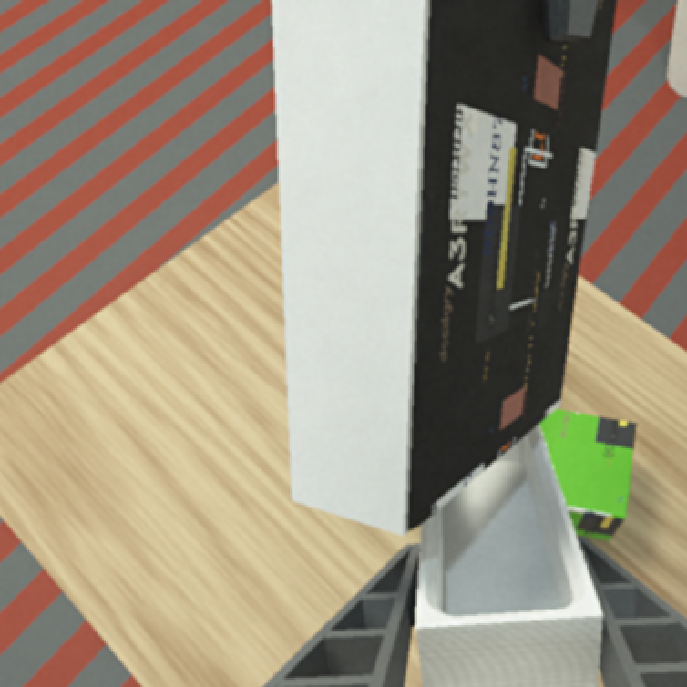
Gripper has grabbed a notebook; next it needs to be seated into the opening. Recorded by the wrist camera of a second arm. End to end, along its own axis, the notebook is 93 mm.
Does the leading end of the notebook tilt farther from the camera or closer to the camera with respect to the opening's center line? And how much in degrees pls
4 degrees closer
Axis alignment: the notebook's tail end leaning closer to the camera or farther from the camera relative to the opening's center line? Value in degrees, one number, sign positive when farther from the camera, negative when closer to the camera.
4
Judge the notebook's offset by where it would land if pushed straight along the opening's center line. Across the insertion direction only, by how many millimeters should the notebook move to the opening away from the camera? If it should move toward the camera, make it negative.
+2 mm
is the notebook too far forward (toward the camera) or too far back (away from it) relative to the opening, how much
too far forward, 2 mm
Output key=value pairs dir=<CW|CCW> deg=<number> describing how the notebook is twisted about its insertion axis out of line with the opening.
dir=CW deg=28
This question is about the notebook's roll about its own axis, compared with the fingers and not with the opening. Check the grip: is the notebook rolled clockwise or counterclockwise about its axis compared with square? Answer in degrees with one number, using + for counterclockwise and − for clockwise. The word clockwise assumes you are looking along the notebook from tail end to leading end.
28
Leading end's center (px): (456, 440)
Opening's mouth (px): (490, 485)
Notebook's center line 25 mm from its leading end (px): (465, 323)
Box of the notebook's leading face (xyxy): [290, 387, 561, 536]
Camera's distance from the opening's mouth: 14.0 cm
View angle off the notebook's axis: 68 degrees
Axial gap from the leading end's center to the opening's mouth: 12 mm
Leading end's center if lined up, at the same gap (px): (489, 435)
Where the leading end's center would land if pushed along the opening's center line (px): (459, 490)
